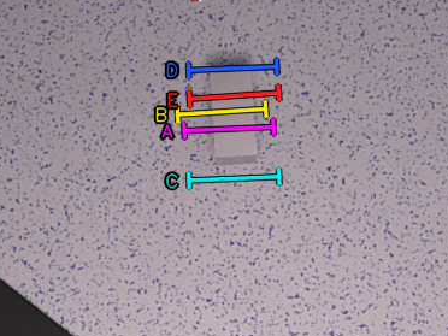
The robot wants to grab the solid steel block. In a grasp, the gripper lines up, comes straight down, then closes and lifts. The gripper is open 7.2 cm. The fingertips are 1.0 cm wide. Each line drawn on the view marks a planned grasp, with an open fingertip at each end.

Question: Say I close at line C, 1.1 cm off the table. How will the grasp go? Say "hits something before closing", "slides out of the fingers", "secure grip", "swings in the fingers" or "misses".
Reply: misses
